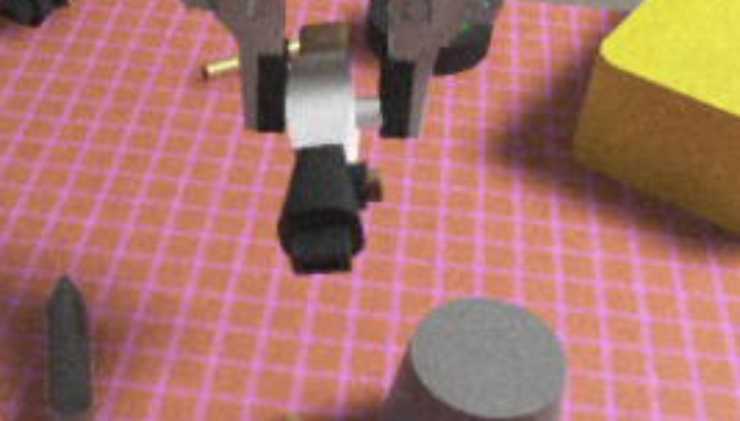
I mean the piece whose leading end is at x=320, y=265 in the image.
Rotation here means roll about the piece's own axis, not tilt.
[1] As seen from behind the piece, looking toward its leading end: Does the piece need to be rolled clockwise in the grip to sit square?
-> no
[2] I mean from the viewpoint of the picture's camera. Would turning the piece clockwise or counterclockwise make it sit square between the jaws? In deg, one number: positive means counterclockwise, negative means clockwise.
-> -11
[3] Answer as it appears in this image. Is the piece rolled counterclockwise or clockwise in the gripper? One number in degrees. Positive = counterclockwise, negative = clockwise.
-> 11
